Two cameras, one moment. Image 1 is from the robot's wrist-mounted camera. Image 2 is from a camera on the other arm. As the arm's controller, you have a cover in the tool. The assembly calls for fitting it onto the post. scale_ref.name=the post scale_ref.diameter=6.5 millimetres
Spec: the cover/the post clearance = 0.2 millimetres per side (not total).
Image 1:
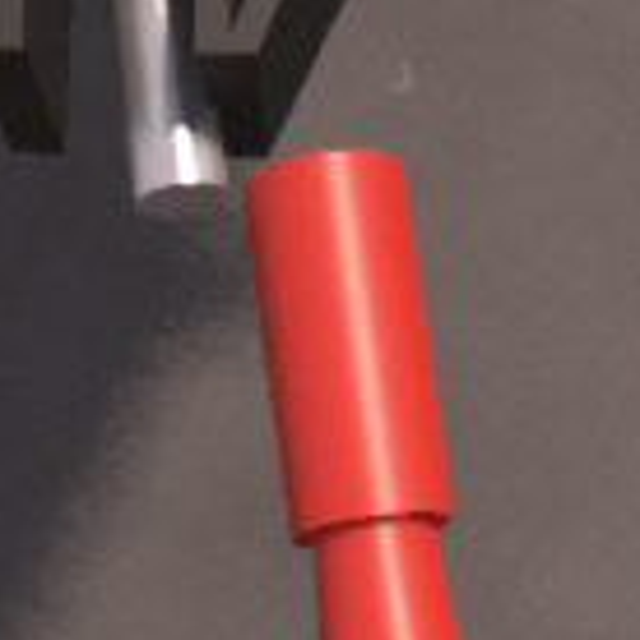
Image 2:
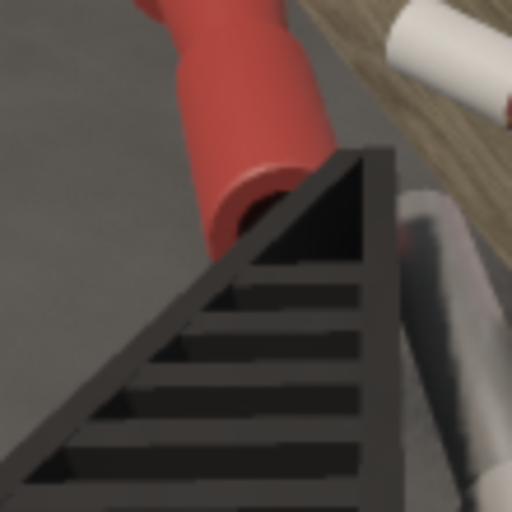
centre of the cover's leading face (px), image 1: [321, 179]
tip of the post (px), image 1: [182, 200]
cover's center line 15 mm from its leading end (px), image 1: [352, 398]
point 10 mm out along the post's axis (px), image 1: [203, 345]
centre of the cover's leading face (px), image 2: [284, 233]
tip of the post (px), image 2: [418, 229]
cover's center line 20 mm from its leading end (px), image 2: [250, 105]
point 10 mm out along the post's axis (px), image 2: [393, 161]
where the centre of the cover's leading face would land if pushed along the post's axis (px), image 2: [285, 234]
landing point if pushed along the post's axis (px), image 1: [320, 176]
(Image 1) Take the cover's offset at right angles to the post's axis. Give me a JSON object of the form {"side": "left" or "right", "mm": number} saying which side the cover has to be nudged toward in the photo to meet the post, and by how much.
{"side": "left", "mm": 9.5}
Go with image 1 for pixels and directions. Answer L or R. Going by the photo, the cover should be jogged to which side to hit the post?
L
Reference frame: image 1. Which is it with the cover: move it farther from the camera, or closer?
Move it farther from the camera, 0.8 mm.
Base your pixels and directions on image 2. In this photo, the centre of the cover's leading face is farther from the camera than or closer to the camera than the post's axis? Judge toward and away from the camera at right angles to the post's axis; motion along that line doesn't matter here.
closer
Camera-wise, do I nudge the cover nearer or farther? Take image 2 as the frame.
farther
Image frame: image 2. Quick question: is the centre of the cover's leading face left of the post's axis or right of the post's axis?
left
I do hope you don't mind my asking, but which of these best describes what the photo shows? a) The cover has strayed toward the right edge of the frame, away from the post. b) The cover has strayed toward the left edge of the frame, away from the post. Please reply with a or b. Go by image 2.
b
